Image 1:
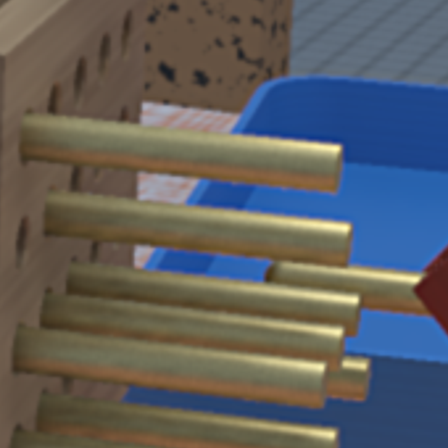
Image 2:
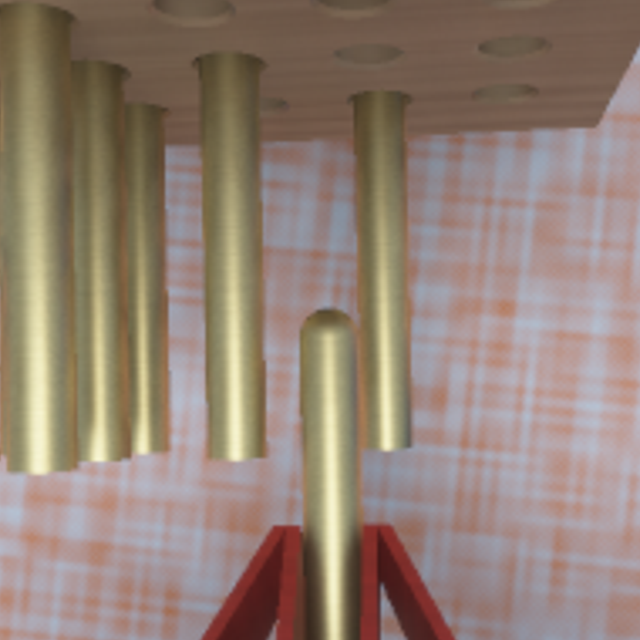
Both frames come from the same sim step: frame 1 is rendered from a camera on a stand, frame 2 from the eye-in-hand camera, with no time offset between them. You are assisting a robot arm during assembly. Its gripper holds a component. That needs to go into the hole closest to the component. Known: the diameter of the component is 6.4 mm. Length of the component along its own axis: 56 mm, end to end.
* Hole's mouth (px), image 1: (96, 252)
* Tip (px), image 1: (264, 276)
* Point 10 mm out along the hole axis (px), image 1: (160, 260)
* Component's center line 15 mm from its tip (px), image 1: (363, 287)
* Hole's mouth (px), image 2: (368, 57)
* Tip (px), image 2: (328, 308)
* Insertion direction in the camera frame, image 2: [-0.02, -1.00, 0.00]
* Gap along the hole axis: 27 mm
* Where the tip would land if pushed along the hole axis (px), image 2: (323, 57)
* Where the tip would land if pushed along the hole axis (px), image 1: (88, 256)
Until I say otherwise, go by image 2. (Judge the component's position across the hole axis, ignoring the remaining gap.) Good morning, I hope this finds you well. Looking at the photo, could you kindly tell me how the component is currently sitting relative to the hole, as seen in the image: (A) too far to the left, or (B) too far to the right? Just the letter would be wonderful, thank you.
A
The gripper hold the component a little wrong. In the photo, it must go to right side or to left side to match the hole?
Right side
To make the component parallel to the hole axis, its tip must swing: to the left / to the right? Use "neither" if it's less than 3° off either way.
neither
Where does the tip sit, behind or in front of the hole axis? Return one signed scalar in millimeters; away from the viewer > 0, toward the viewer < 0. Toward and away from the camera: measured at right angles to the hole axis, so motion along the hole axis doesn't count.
0
